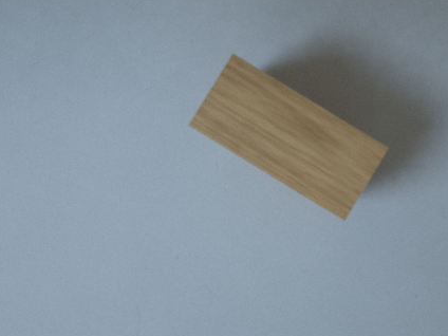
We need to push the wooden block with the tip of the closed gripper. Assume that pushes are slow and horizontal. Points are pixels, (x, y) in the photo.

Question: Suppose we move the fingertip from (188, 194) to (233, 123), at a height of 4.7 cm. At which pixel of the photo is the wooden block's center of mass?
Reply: (288, 138)

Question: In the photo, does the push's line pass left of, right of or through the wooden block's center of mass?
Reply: Left of it

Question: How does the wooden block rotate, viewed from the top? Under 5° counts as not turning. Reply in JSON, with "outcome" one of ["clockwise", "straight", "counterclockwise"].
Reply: {"outcome": "clockwise"}
